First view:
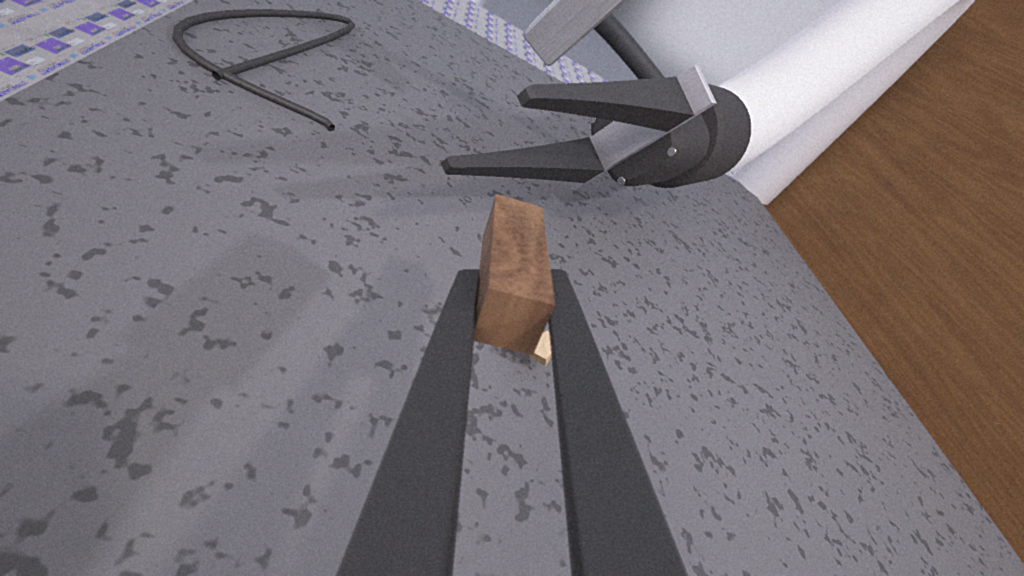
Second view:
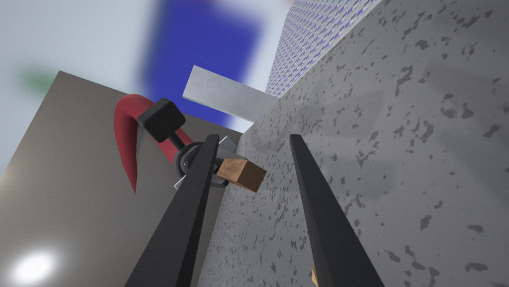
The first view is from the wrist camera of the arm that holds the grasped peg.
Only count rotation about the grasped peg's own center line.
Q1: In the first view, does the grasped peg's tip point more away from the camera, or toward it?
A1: away
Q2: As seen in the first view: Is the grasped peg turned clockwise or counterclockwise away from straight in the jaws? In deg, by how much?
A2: clockwise, 17°
